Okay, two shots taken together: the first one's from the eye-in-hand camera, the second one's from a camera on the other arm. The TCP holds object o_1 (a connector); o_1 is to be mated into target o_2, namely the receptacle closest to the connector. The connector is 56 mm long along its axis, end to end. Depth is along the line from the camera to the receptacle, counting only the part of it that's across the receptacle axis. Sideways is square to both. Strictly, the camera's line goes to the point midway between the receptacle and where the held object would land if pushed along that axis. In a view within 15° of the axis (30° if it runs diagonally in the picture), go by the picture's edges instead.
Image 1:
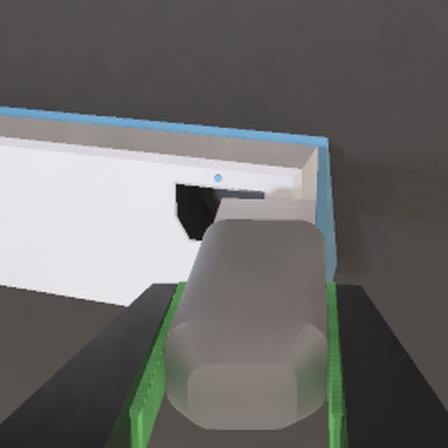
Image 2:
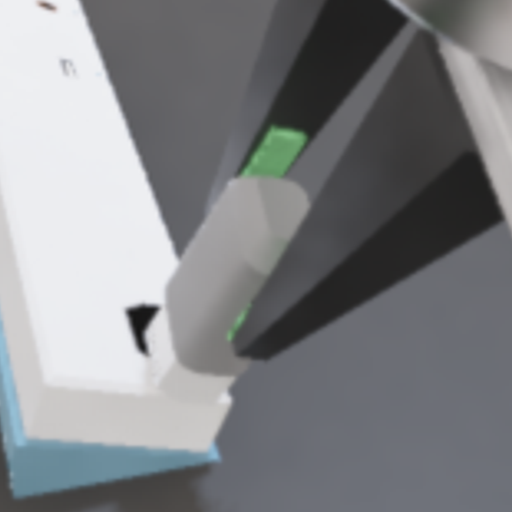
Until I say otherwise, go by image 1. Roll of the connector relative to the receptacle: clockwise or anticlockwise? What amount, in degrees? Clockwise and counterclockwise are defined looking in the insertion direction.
0.0°

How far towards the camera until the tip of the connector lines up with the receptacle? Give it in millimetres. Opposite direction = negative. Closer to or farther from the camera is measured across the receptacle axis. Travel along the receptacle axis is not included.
-8

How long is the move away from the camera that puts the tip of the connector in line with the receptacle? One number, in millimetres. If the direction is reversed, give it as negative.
8

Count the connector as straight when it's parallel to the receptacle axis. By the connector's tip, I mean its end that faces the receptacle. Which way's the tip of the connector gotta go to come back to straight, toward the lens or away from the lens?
Toward

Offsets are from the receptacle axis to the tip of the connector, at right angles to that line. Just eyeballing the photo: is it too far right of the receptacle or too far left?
It's too far right.

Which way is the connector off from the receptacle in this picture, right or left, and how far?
Right, 11 mm
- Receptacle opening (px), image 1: (218, 216)
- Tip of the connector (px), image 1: (268, 226)
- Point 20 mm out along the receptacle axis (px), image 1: (183, 256)
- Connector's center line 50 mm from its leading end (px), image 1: (246, 371)
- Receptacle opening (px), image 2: (158, 333)
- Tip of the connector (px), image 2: (178, 363)
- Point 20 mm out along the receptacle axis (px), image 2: (186, 269)
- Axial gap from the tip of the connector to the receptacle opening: 3 mm
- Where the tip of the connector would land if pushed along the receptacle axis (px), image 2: (174, 372)
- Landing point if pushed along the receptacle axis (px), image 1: (272, 220)

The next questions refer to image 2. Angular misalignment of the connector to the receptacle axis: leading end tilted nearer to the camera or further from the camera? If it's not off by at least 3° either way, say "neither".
Further

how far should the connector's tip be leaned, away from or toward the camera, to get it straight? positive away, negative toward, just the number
-11.9°
